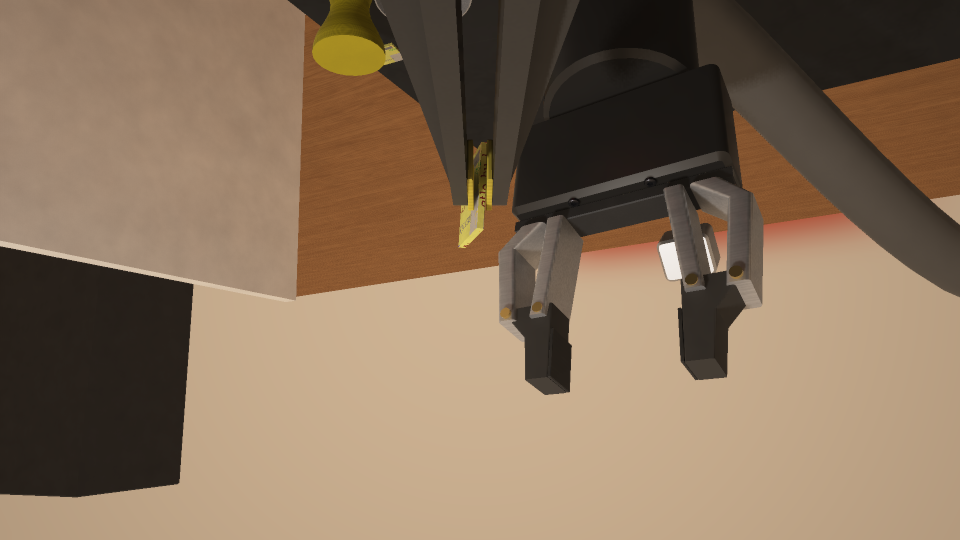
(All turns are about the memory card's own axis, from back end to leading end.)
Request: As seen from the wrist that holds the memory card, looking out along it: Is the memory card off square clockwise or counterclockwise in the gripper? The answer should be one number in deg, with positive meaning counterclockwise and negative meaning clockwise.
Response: -4
